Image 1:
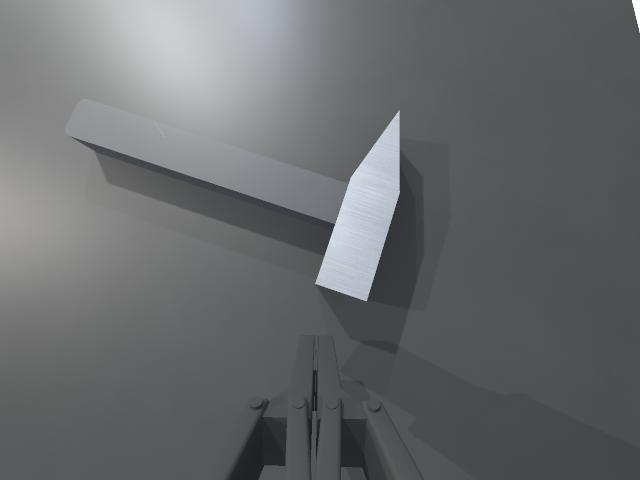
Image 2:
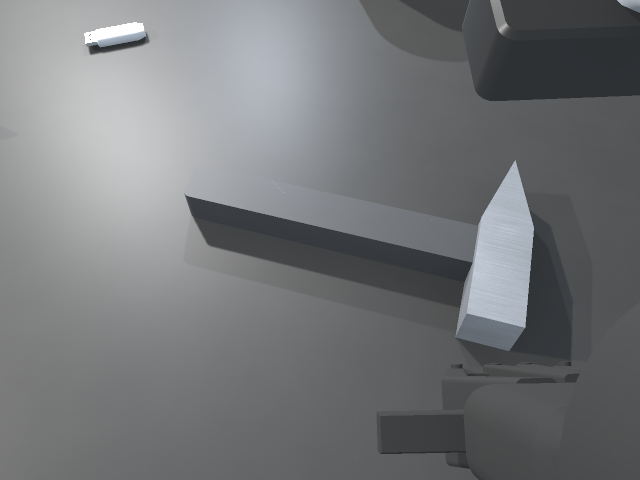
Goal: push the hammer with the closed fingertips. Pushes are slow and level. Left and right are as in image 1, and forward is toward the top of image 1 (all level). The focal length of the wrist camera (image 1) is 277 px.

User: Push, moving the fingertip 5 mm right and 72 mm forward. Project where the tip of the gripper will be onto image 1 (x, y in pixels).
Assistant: (325, 220)

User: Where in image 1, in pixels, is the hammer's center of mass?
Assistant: (347, 215)

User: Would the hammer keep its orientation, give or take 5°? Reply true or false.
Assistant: false
